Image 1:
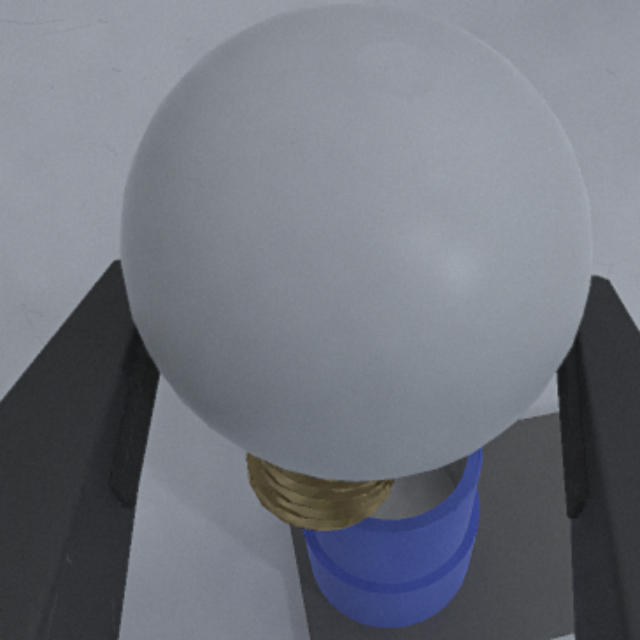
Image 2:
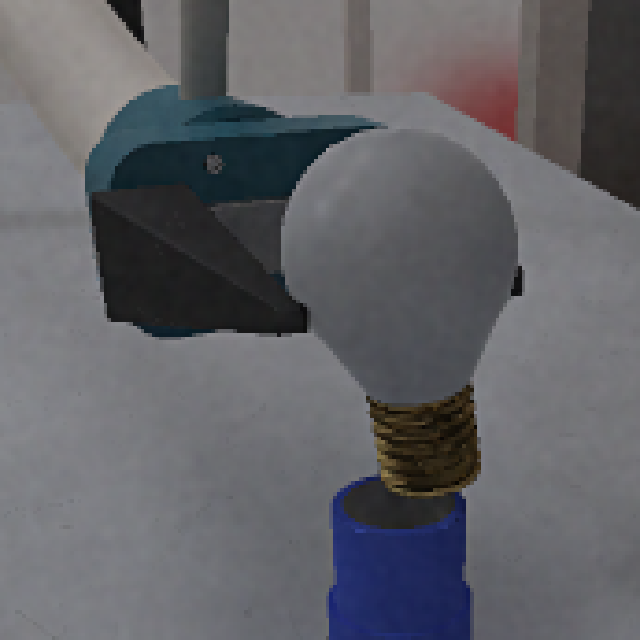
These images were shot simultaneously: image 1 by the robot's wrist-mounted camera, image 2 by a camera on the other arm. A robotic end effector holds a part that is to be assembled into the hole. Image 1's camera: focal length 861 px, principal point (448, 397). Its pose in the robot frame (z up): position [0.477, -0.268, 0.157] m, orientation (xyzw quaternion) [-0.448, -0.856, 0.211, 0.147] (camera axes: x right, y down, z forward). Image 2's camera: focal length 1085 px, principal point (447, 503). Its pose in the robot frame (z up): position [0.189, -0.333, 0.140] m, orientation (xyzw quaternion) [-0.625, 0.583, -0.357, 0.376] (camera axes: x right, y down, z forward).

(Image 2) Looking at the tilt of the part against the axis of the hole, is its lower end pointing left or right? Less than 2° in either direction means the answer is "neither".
Right
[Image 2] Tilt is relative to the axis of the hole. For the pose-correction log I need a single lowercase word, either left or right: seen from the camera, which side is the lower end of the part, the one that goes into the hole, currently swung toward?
right
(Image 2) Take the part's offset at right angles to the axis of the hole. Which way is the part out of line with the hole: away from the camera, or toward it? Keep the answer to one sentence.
It is out of line away from the camera.
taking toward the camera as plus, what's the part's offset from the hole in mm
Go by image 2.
-9.8 mm
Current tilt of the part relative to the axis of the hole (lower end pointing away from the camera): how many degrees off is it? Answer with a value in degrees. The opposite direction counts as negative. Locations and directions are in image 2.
4
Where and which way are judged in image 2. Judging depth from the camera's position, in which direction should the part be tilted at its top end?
Away from the camera's position
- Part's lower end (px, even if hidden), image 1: (322, 463)
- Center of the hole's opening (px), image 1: (391, 447)
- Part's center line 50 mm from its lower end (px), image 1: (355, 290)
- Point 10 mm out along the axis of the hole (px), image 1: (392, 421)
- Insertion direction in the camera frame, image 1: [-0.06, 0.49, 0.87]
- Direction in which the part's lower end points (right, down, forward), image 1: [-0.21, 0.49, 0.85]
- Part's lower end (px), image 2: (431, 473)
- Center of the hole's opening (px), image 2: (398, 502)
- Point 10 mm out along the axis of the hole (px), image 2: (398, 464)
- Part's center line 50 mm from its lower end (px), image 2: (404, 283)
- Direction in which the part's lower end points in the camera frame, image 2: [0.11, 0.84, 0.52]
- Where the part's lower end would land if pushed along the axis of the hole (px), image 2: (431, 483)
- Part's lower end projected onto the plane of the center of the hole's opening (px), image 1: (323, 470)
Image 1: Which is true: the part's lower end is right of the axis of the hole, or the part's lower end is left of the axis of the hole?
Left
